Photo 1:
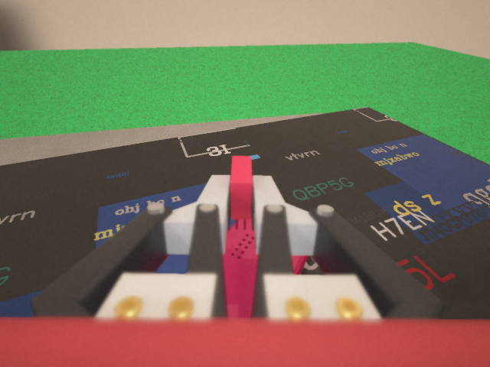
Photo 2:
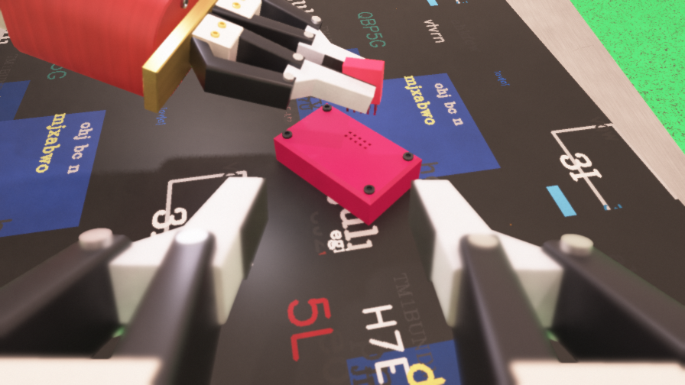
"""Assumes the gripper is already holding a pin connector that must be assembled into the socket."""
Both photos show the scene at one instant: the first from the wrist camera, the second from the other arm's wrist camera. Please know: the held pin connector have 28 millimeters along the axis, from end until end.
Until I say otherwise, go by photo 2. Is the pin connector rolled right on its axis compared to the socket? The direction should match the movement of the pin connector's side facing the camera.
Yes

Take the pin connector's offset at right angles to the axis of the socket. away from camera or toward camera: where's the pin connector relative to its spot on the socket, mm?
away from camera, 1.2 mm

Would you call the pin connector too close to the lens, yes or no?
No
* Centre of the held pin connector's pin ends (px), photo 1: [240, 217]
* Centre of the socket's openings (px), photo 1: [243, 245]
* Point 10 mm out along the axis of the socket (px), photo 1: [243, 232]
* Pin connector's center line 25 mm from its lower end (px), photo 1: [241, 173]
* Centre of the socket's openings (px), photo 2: [357, 139]
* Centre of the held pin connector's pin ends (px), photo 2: [361, 110]
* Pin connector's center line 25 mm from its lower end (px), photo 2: [363, 68]
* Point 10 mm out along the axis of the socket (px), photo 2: [358, 125]
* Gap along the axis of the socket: 1.91 cm
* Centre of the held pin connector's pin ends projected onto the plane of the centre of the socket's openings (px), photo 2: [360, 138]
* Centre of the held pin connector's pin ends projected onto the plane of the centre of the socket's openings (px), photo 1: [240, 243]
